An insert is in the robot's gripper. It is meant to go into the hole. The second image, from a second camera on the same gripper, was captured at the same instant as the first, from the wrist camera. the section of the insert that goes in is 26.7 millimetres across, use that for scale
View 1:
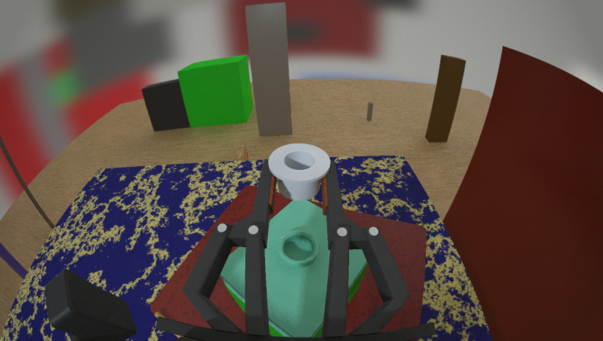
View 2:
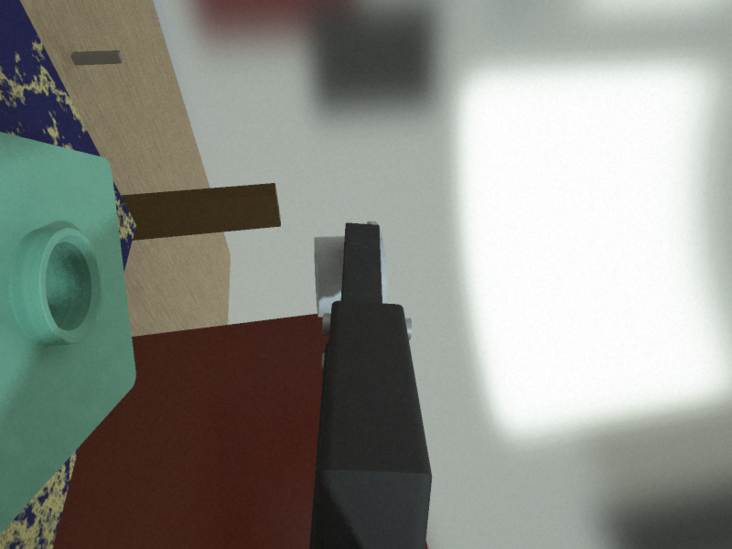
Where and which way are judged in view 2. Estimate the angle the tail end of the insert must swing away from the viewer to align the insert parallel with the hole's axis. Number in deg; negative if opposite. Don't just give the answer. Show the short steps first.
If it were straight, the insert would be seen about 92° from end-on
It's seen about 92° from end-on
Its tail end leans 92 - 92 = 0°
=> 0
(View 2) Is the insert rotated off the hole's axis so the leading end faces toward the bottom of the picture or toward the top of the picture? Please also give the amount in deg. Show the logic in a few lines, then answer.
Leading end at (316, 277)
10 mm back along its center line: (346, 275)
If it were straight, that would be at (346, 275)
The difference has a component of 0.0 px toward the top of the picture
At about 2.97 px/mm, that's 0.0 / 2.97 = 0.0 mm
Its tail end leans asin(0.0 / 10) = 0° that way
=> 0 deg
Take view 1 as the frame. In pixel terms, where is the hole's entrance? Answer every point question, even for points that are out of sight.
(298, 246)
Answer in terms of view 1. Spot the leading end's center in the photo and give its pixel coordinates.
(298, 185)
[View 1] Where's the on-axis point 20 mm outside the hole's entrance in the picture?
(299, 233)
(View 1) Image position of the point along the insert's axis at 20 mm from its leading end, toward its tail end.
(299, 160)
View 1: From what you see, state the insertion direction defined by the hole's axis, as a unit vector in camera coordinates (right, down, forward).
[-0.02, 0.77, 0.63]
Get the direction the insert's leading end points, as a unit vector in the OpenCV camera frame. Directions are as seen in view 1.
[-0.02, 0.77, 0.64]
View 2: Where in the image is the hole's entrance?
(76, 286)
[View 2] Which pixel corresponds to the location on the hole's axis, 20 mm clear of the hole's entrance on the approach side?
(145, 283)
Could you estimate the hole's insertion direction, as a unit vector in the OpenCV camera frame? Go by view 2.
[-0.99, 0.04, -0.15]
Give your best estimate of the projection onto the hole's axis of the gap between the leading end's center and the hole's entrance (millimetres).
74.1 mm
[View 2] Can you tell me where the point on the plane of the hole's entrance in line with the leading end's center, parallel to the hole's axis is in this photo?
(73, 287)
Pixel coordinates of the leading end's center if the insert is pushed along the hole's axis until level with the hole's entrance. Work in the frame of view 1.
(297, 247)
